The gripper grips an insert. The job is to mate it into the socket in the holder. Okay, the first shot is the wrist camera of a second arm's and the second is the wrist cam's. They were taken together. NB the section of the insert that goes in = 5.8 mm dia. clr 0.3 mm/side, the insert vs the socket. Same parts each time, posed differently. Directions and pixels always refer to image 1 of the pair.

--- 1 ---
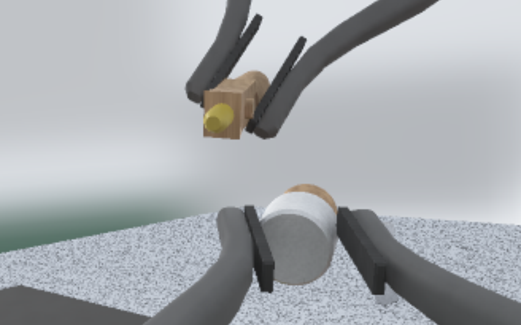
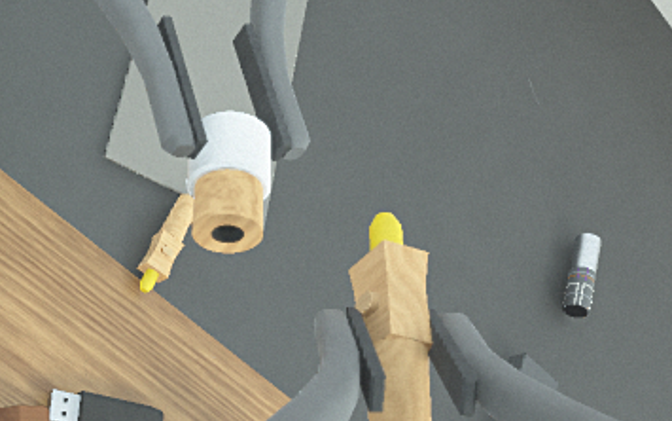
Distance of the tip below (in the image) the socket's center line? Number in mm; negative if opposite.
-18.9
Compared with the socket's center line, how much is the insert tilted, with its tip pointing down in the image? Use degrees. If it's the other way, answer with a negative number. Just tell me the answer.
0
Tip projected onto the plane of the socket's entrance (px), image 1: (212, 124)

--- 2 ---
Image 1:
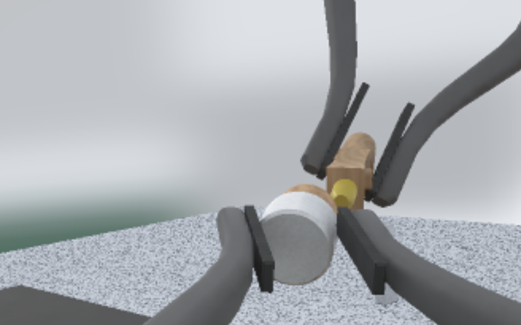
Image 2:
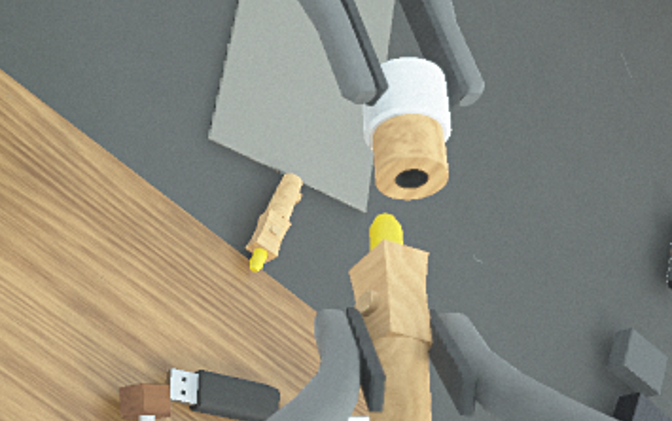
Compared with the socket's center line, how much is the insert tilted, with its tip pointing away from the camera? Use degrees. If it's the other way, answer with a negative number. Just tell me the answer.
+1
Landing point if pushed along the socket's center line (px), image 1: (336, 216)

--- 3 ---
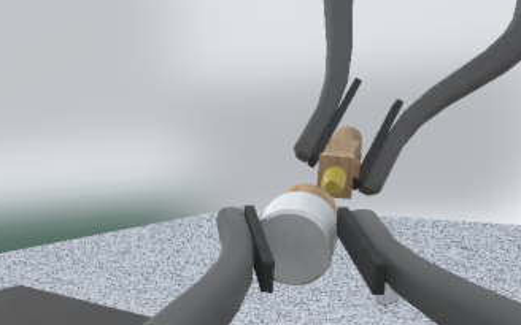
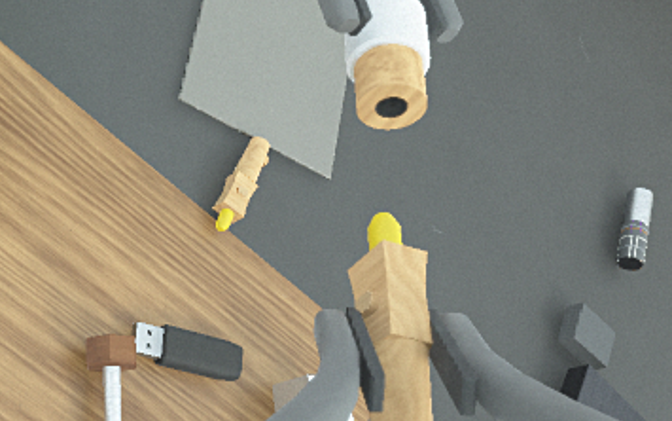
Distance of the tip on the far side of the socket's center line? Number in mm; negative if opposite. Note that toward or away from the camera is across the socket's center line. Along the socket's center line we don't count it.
+0.5
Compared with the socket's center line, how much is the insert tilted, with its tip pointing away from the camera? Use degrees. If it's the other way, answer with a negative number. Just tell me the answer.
0
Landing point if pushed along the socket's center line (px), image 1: (319, 219)
